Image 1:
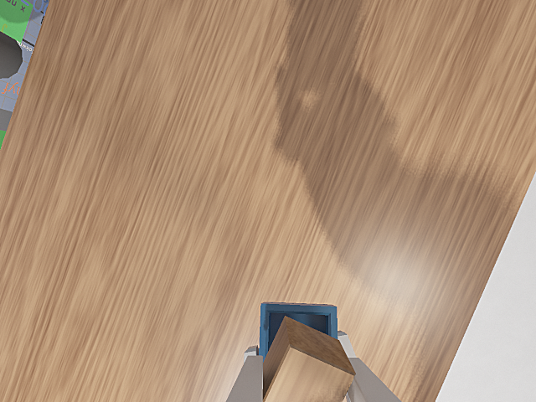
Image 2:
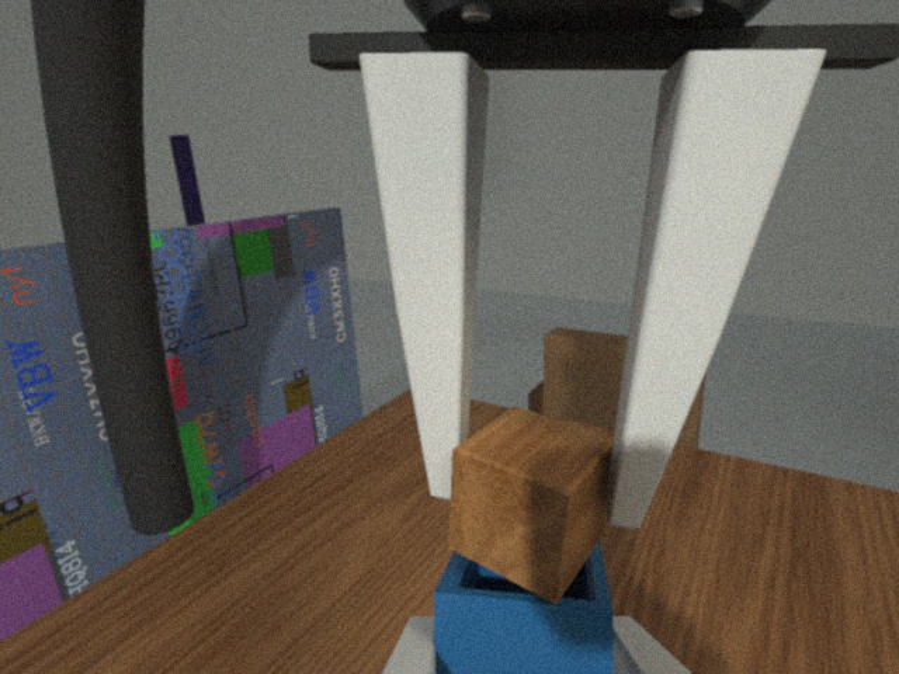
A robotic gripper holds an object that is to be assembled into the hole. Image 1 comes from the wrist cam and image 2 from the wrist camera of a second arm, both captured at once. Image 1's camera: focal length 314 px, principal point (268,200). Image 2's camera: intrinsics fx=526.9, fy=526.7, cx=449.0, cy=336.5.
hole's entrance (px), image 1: (298,346)
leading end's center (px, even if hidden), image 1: (299,354)
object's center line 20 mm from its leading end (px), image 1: (304,376)
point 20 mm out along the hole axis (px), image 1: (298,353)
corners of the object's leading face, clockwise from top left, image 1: (285,317), (336,340), (313,390), (261,367)
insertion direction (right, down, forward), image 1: [0.08, 0.27, 0.96]
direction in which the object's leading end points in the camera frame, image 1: [-0.01, -0.03, 1.00]
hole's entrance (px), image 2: (526,562)
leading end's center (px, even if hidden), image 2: (527,543)
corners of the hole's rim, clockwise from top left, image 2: (476,535), (584,544), (590,598), (456,584)
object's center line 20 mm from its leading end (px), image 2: (533,480)
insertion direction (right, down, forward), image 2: [0.00, 1.00, 0.01]
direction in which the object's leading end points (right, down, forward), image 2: [-0.03, 0.95, 0.32]
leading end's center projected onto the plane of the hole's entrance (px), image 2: (527,567)
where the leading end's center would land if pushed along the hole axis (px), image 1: (299,351)
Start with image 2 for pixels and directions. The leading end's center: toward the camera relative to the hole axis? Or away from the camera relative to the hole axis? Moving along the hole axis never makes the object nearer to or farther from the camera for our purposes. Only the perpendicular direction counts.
toward
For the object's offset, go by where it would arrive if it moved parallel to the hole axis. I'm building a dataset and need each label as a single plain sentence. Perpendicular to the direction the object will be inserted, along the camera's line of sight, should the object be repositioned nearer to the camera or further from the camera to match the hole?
It should be repositioned further from the camera.
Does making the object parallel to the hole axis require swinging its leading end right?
yes
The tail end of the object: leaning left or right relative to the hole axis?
right
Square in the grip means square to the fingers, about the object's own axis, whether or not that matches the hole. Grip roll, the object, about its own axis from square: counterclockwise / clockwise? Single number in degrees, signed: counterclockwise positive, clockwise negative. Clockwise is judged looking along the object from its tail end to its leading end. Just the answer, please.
-23
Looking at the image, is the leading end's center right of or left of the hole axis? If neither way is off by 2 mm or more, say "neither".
neither
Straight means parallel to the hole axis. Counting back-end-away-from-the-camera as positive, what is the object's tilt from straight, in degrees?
-18 degrees
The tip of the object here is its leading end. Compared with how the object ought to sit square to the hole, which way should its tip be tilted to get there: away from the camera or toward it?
Toward it
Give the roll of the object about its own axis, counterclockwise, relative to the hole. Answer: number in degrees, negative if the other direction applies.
-23
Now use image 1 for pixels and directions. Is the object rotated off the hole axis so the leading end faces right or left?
left
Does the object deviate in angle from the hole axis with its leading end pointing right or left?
left
